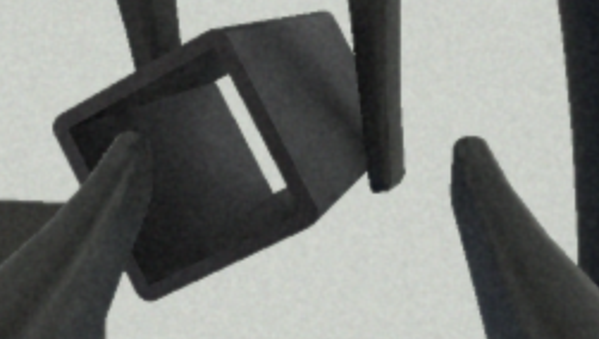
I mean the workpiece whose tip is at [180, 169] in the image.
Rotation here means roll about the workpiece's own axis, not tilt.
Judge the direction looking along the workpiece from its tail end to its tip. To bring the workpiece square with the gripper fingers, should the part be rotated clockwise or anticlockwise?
Anticlockwise

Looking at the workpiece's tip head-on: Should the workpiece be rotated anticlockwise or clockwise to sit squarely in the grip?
Clockwise

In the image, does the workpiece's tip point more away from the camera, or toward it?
Toward
